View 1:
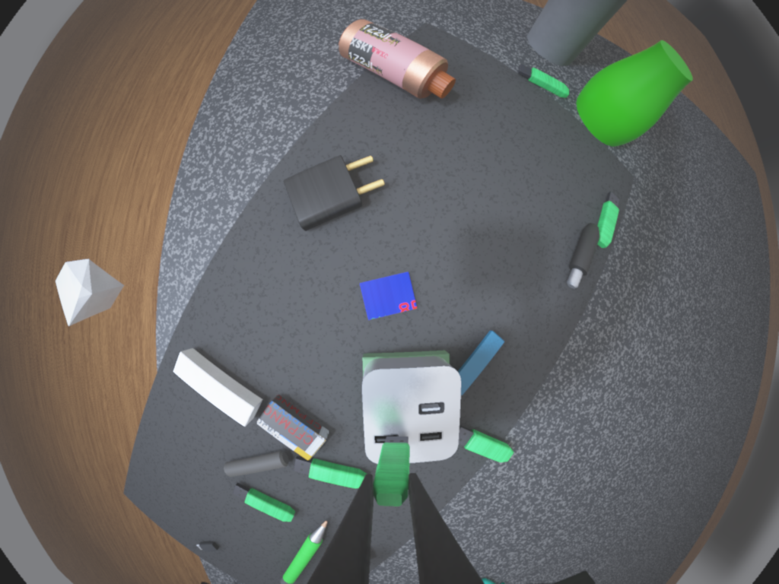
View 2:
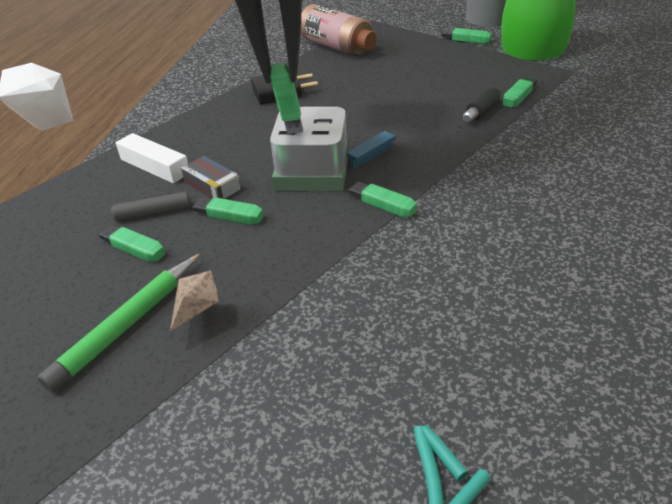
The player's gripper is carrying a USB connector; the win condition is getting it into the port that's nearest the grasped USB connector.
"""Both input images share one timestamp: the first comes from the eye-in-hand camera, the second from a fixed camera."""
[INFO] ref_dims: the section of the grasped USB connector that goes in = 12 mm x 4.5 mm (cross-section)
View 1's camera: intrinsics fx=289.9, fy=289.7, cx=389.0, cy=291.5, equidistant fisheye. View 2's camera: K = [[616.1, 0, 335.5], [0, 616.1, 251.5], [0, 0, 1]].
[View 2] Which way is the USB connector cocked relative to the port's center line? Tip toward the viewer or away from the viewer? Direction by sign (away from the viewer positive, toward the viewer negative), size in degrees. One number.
-1

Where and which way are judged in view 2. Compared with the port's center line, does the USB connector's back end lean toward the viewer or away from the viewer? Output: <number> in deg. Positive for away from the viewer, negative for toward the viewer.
+1

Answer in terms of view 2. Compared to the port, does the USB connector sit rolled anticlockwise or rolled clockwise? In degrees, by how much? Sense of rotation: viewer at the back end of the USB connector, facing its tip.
0°

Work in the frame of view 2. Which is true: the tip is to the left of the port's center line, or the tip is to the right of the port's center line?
Right

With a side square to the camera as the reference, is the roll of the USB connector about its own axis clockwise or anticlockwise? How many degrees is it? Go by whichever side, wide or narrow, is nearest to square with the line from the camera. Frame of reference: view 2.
Can't tell exactly from this view: probably between 40° clockwise and 11° clockwise. A closer look or another angle would help.

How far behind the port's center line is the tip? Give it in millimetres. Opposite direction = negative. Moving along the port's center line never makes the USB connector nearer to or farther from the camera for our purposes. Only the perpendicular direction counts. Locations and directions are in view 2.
-1

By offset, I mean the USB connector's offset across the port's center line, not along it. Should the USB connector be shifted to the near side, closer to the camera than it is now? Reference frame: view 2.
No

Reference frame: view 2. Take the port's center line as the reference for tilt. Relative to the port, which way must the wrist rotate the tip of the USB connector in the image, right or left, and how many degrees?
Left, 7 degrees
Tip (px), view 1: (397, 439)
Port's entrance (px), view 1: (385, 439)
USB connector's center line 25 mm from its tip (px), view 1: (394, 464)
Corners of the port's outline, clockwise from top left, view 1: (374, 435), (397, 434), (397, 442), (374, 443)
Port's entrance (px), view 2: (287, 132)
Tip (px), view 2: (295, 131)
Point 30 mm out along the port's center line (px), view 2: (282, 95)
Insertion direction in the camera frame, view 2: [0.05, 0.76, 0.65]
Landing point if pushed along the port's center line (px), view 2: (295, 132)
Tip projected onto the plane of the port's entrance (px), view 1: (397, 438)
